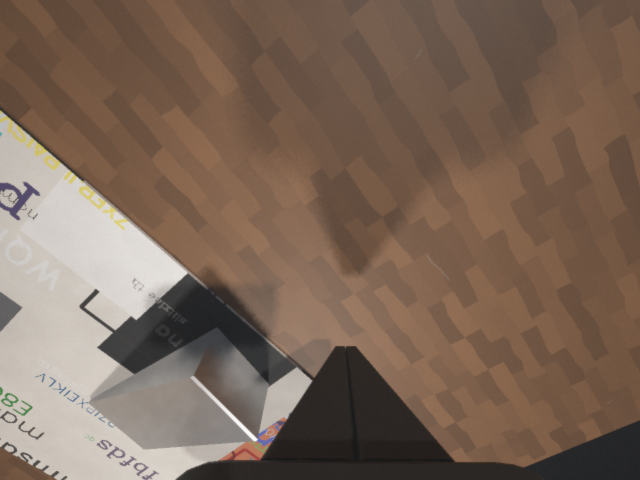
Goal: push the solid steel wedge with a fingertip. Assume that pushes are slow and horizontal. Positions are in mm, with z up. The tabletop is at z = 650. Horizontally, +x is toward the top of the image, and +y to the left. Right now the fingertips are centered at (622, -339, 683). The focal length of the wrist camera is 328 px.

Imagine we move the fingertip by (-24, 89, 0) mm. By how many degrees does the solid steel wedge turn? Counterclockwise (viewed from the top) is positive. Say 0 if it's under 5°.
18
